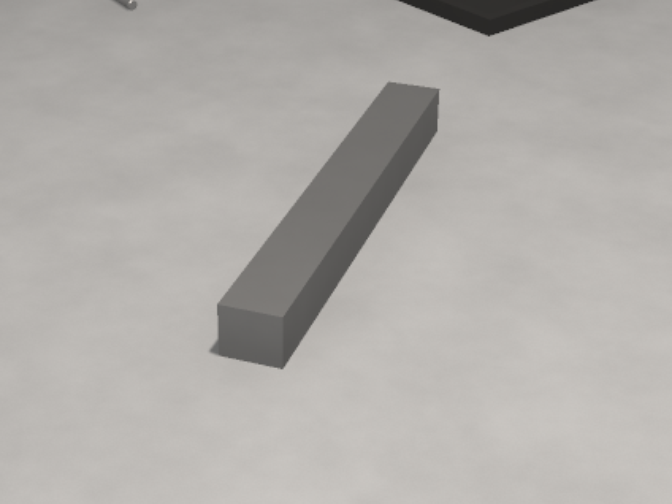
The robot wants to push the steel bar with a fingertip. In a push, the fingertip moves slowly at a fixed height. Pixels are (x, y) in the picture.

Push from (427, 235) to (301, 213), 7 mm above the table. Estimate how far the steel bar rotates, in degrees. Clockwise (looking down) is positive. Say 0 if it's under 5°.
19
